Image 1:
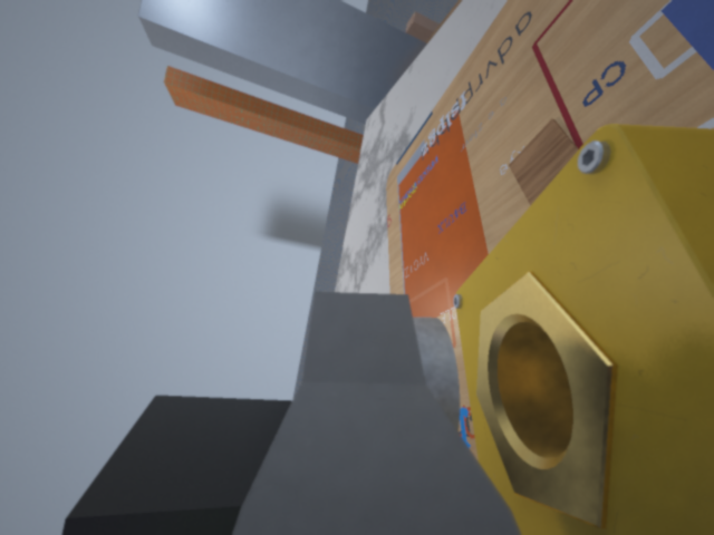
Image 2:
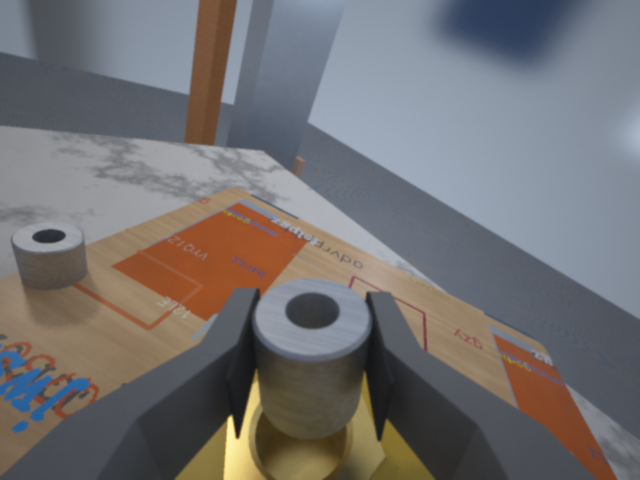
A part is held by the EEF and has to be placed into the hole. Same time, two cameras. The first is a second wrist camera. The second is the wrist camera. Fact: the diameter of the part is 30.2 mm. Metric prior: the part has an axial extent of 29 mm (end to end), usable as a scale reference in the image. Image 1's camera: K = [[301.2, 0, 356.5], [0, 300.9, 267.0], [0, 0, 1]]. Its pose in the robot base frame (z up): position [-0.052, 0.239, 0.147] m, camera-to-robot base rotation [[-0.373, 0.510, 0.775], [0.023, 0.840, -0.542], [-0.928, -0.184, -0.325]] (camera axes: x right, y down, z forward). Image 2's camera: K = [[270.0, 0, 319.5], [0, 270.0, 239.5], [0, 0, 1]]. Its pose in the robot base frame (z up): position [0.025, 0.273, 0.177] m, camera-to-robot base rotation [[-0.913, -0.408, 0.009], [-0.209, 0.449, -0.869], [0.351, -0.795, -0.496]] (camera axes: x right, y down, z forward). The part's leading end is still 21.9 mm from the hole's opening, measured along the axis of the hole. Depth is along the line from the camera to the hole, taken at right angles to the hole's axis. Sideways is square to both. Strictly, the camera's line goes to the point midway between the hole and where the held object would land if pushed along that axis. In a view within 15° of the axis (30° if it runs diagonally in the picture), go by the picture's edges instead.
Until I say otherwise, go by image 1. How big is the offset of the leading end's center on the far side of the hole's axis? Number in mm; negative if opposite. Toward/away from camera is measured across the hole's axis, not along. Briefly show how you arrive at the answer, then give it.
Image 1: leading end at (436, 381), hole at (520, 384)
Image 2: leading end at (310, 384), hole at (301, 425)
Let g be the gap along the axis, d the offset away from image 1's camera, and s the offset downward in image 1
s ≈ -0.4 mm
In image 1 it looks 17.9 mm out along the axis: 0.87 g + 0.49 d = 17.9
In image 2 it looks 2.5 mm across the axis (right is positive): -0.89 d - 0.46 s = 2.5
Solving: g = 22.0 mm, d = -2.6 mm
Final answer: -2.6
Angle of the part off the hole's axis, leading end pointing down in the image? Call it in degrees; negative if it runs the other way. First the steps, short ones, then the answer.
Leading end at (436, 381)
10 mm back along its center line: (395, 380)
If it were straight, that would be at (395, 380)
The difference has a component of 0.0 px up in the image
At about 4.47 px/mm, that's 0.0 / 4.47 = 0.0 mm
Its back end leans asin(0.0 / 10) = 0° that way
Final answer: 0
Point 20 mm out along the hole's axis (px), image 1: (441, 383)
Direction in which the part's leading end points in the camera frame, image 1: [1.00, 0.03, 0.03]
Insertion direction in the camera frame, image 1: [1.00, 0.03, 0.03]
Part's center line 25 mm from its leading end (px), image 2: (312, 320)
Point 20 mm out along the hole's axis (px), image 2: (301, 386)
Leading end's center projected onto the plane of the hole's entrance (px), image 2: (309, 427)
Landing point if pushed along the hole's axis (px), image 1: (526, 383)
